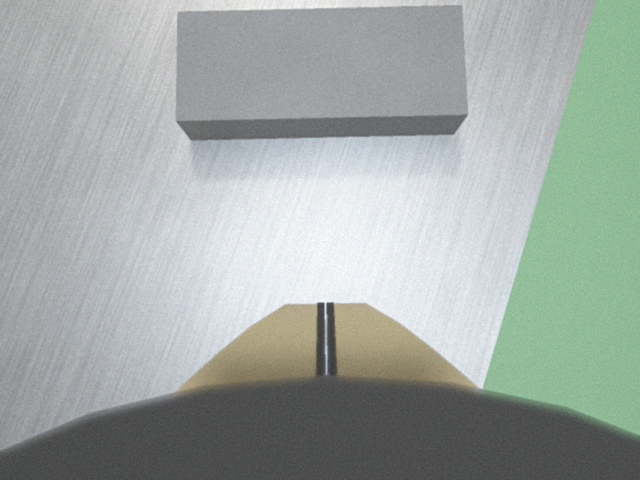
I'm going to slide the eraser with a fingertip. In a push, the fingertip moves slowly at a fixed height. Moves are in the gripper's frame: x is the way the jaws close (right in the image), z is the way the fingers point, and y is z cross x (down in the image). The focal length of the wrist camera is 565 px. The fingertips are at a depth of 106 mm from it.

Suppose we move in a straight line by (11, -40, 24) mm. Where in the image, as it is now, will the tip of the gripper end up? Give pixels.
(375, 78)

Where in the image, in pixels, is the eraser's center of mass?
(320, 75)

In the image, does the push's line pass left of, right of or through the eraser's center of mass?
Right of it

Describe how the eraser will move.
It slides, and turns counterclockwise by about 20° (seen from above).

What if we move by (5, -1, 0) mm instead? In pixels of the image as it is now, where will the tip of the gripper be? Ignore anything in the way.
(351, 306)
